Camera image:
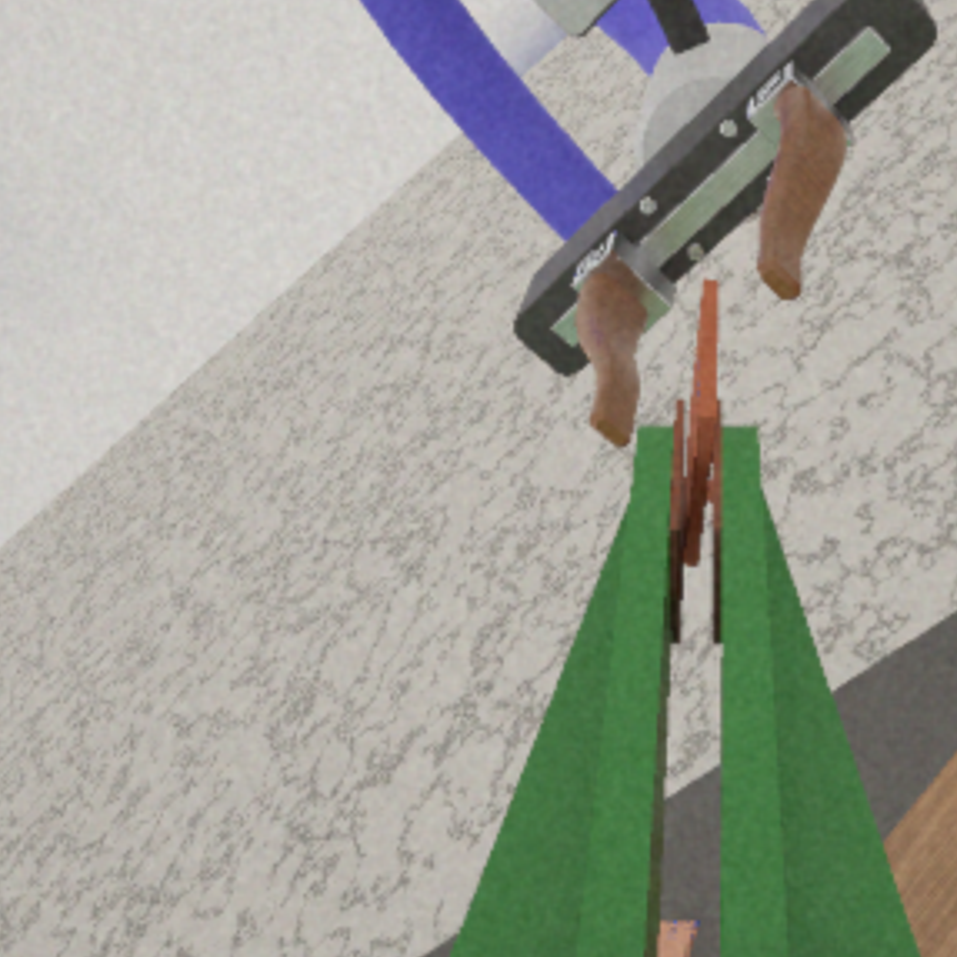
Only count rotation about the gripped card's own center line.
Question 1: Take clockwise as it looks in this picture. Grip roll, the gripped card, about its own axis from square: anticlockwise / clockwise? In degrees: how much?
Clockwise, 5°
